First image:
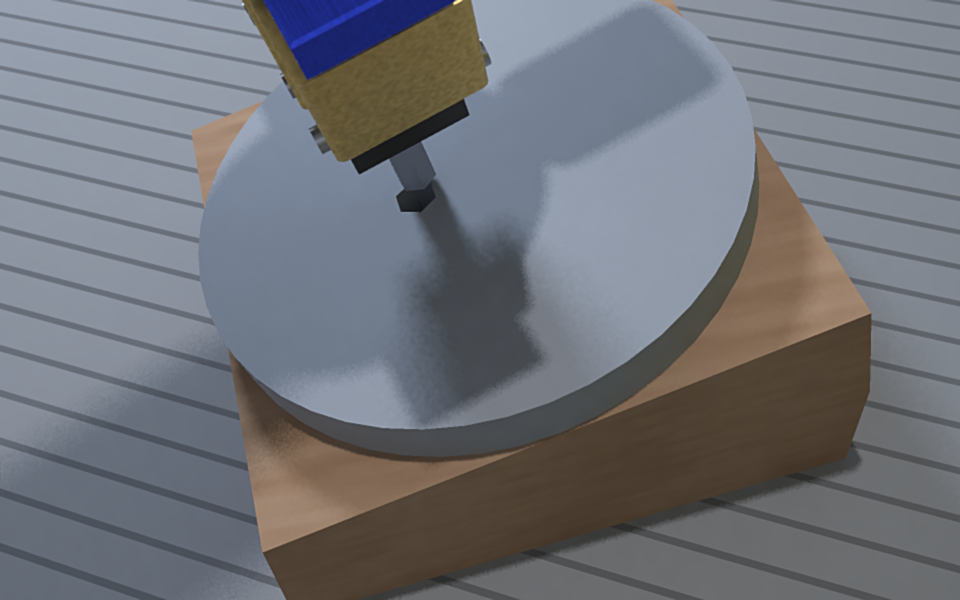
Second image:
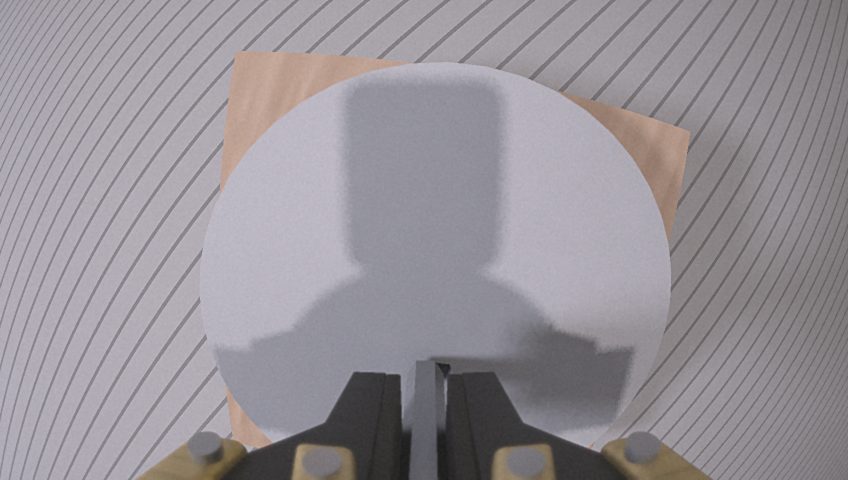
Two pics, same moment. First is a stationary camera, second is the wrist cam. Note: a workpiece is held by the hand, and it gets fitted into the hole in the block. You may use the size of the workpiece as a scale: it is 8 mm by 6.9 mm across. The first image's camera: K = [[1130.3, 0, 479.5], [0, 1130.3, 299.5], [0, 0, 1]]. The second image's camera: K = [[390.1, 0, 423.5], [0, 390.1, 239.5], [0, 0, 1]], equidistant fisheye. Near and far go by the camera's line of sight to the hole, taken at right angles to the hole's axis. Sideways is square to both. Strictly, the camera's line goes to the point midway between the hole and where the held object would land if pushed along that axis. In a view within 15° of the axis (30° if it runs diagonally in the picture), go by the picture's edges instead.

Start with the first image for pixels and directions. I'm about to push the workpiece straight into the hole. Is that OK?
Not yet. Twist the workpiece 9 degrees clockwise, as seen from its rear end. Shift the workpiece 2.1 mm to the left and 2.8 mm nearer to the camera. Then push it straight in.

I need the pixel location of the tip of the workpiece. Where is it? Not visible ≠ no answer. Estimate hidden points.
(418, 178)

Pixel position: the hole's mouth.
(415, 197)

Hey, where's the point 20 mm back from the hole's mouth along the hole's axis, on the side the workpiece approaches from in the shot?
(382, 129)

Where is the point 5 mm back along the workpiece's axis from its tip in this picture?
(410, 161)

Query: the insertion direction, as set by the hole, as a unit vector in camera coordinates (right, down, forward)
[0.26, 0.55, 0.79]

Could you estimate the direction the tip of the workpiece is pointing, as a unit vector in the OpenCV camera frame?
[0.27, 0.56, 0.78]

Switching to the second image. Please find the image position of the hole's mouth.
(437, 376)

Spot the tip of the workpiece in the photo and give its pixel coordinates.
(425, 372)

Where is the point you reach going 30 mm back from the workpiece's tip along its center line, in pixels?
(423, 471)

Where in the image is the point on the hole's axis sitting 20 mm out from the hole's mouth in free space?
(440, 434)

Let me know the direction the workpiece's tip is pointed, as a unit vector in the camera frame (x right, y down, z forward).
[0.01, -0.23, 0.97]

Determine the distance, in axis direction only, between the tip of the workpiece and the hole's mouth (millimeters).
1.7 mm

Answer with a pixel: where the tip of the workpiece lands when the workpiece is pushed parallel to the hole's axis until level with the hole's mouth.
(425, 368)

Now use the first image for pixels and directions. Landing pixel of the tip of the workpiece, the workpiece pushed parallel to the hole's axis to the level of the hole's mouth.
(420, 183)

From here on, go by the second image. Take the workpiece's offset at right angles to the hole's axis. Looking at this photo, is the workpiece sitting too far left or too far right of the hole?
It's sitting too far left.
